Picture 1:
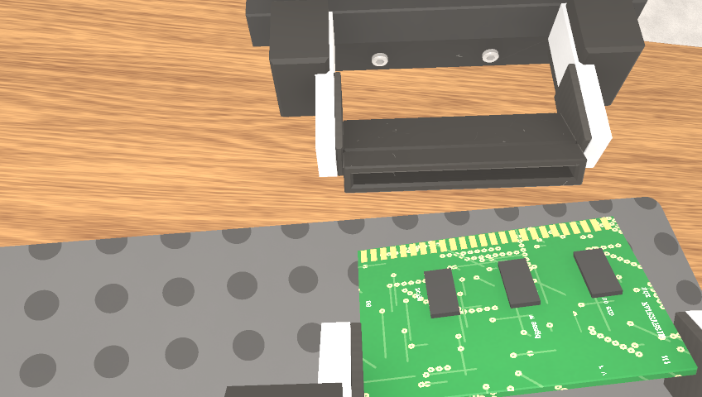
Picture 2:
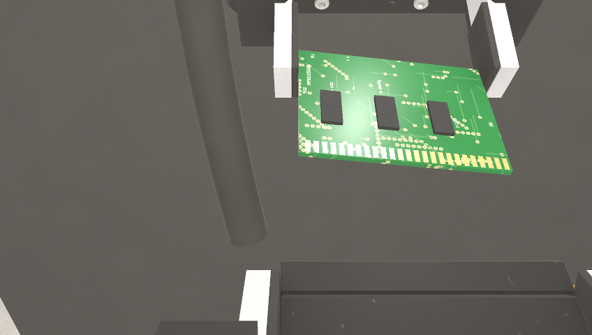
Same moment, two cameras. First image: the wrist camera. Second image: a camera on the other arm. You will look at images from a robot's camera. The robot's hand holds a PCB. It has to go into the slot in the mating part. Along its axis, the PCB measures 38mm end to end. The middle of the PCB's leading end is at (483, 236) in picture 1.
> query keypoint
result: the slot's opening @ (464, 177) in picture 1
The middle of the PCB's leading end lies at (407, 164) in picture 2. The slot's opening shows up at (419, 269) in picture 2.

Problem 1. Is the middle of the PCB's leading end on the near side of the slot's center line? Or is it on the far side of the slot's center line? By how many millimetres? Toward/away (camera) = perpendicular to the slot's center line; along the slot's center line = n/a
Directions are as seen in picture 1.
3 mm to the near side
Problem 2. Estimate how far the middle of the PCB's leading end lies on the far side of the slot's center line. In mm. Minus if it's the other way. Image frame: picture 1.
-3
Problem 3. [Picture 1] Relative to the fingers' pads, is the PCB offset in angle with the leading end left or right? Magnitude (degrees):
0°
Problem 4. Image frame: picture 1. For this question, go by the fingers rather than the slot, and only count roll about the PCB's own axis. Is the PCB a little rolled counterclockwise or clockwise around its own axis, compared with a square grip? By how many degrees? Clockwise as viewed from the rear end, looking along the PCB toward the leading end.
8° counterclockwise
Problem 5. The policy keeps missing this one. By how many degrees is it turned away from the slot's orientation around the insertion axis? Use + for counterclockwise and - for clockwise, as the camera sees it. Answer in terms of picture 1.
8°
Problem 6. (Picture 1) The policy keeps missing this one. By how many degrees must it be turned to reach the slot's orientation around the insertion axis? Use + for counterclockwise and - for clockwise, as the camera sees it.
-8°
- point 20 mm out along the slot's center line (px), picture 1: (479, 229)
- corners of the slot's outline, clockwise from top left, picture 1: (353, 175), (576, 167), (574, 178), (353, 186)
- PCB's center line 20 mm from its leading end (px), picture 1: (503, 307)
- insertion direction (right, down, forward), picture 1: [-0.01, -0.58, 0.81]
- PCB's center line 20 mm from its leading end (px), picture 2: (396, 105)
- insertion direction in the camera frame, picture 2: [0.00, 0.75, -0.66]
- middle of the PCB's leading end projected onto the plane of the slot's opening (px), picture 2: (424, 260)
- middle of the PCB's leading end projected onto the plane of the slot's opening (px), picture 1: (463, 165)
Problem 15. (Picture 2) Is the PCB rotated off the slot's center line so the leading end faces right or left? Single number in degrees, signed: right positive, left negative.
0
